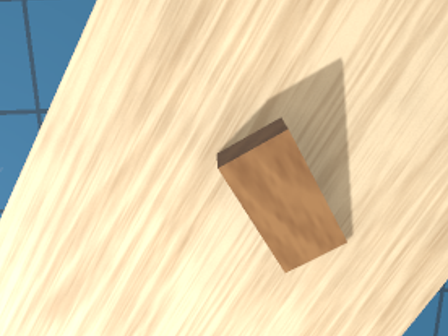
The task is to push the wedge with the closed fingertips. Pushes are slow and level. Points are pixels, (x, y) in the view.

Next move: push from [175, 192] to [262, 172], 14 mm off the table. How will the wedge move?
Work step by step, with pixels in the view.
In the view, it goes mostly right.
The center of mass is at [276, 187]. Projected to the push's height, it's at [277, 191].
The push's line passes above the center of mass.
Pushing right, above the center of mass, turns it clockwise.
Answer: It slides, and turns clockwise by about 30° (seen from above).
